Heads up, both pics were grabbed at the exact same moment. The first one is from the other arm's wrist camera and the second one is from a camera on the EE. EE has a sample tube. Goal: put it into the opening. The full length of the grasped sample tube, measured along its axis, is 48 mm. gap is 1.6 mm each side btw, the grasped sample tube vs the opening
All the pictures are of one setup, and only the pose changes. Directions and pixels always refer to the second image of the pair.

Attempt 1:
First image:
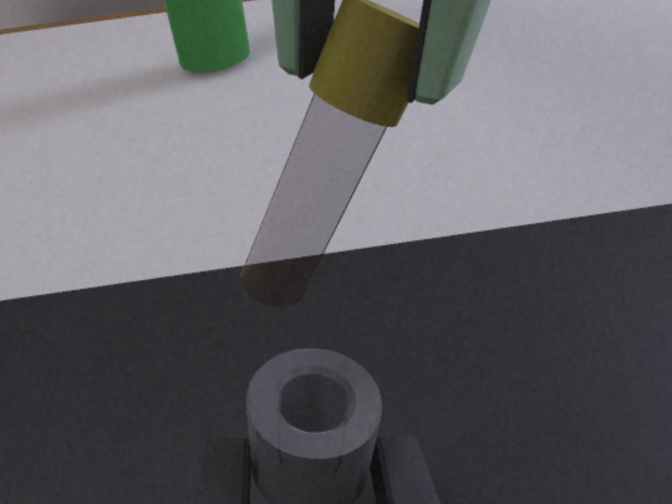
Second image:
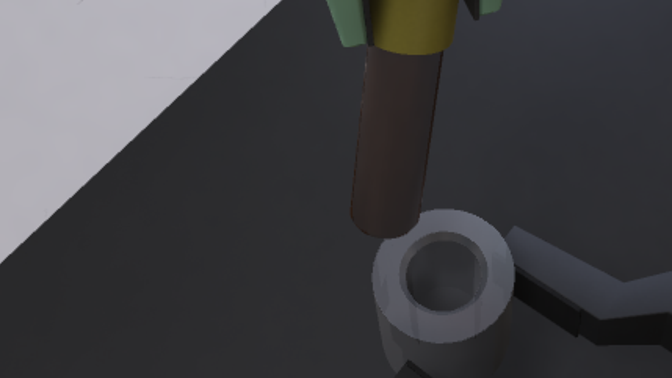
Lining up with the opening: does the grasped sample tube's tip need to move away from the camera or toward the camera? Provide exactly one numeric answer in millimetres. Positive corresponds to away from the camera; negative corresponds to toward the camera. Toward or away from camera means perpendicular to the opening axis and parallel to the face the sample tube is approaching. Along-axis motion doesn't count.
3
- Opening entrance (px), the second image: [443, 271]
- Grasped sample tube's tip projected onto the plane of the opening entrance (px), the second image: [394, 291]
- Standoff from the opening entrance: 26 mm

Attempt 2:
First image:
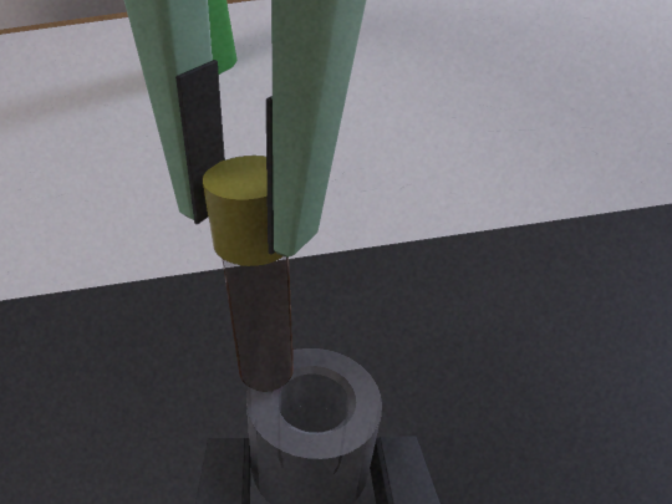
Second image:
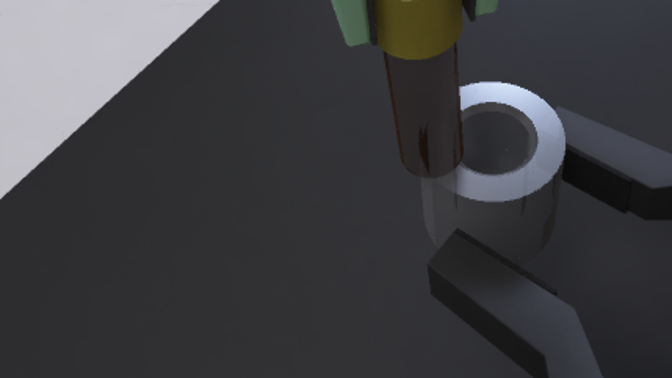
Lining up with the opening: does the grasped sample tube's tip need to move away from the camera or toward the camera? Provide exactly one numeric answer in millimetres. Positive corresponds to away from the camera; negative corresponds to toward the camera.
4
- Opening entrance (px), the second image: [492, 137]
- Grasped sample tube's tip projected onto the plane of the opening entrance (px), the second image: [432, 154]
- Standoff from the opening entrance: 0 mm

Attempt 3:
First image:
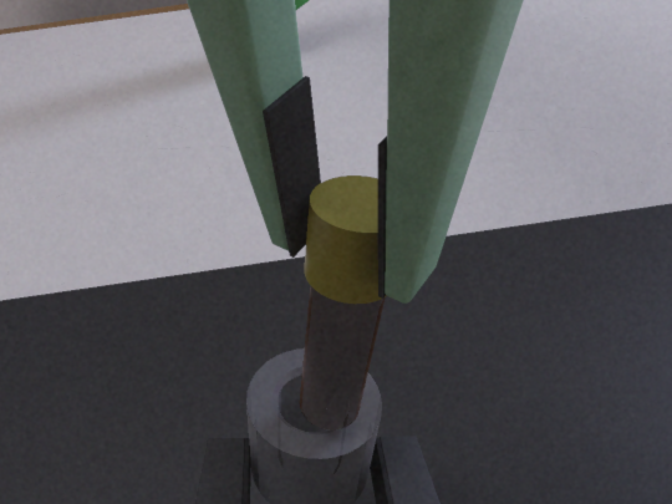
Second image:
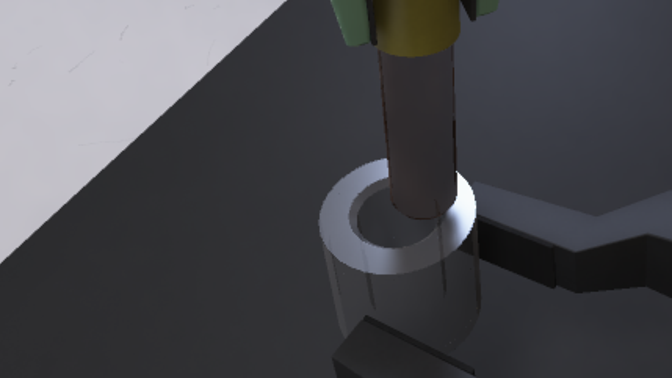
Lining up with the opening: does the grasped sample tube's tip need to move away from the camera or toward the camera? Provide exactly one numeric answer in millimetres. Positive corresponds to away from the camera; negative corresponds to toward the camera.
1
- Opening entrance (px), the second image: [397, 210]
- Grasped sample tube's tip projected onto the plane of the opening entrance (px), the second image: [425, 209]
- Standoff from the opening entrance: 3 mm
